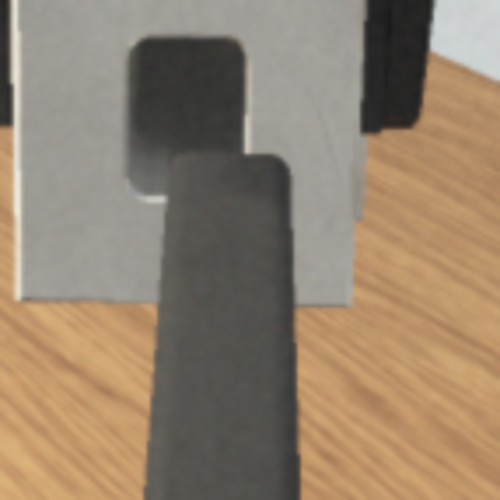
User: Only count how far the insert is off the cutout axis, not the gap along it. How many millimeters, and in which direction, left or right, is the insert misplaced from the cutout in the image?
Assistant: 2.8 mm, right
